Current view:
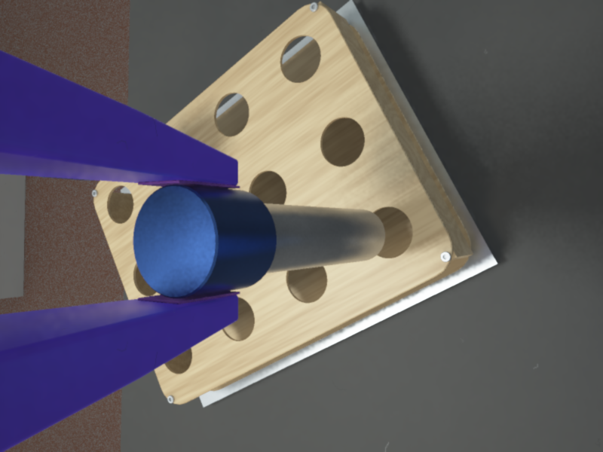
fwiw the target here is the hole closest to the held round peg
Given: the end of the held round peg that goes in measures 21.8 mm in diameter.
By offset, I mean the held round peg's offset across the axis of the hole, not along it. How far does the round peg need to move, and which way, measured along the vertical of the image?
0.8 mm toward the top

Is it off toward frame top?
No

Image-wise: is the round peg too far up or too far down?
Too far down

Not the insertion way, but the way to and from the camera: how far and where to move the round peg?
2.4 mm closer to the camera

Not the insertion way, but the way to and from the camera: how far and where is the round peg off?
2.4 mm too far from the camera
